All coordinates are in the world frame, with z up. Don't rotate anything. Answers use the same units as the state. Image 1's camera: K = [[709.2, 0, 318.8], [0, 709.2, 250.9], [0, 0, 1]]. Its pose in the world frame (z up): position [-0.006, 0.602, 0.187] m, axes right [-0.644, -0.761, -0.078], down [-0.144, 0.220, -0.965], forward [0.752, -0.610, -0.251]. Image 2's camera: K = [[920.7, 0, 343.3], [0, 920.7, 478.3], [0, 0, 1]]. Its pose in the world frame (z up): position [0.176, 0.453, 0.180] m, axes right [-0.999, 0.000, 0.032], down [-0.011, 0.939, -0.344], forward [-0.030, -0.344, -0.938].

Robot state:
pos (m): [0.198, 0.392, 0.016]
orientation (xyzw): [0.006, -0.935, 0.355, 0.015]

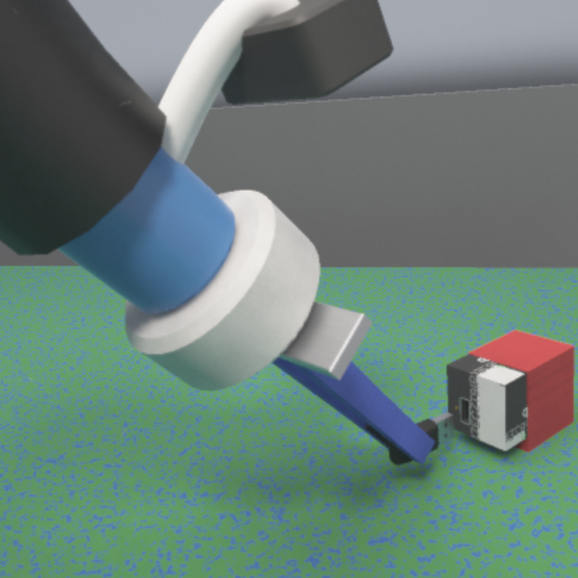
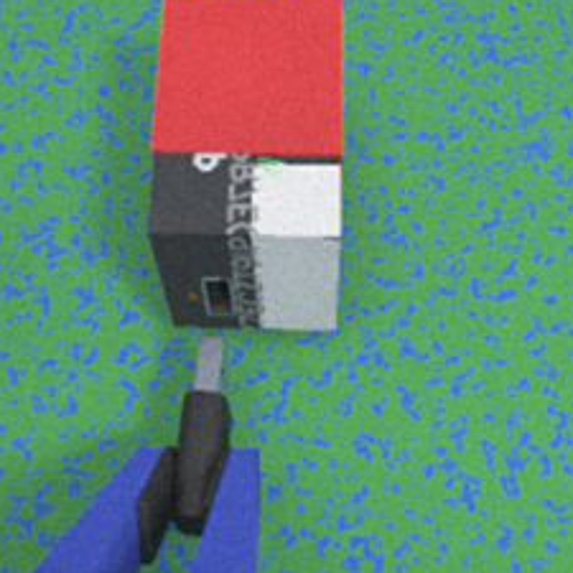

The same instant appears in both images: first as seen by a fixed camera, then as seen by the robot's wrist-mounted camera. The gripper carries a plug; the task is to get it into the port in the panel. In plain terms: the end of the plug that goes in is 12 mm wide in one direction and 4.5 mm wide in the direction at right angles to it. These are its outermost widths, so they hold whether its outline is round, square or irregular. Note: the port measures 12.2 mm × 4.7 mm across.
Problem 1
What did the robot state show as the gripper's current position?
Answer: [0.198, 0.392, 0.016]
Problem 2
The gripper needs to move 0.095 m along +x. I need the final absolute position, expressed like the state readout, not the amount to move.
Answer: [0.293, 0.392, 0.016]
